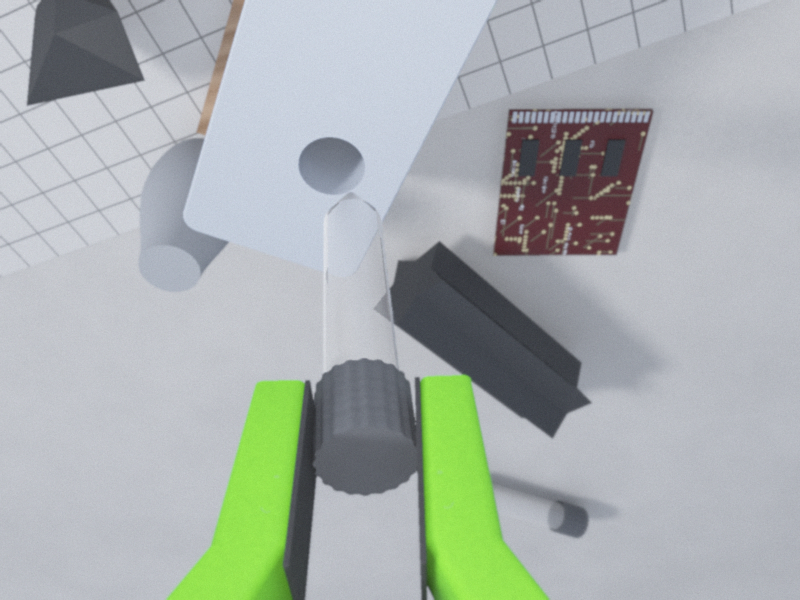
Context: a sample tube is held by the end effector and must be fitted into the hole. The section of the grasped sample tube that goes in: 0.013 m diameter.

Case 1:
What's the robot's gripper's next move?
Tilt the sample tube's back end 3.8° to the left and 4.3° further from the camera, pivoting on its tip. Shift the sample tube 5.4 mm to the left and 1.7 mm nearer to the camera. Then slide it straight in.
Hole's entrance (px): (331,166)
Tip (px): (351,198)
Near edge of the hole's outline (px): (334,137)
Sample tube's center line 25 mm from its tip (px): (354,258)
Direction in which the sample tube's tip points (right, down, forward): [-0.08, -0.61, 0.79]
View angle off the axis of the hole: 31.9°
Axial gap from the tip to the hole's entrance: 10.0 mm
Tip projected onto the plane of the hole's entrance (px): (352,175)
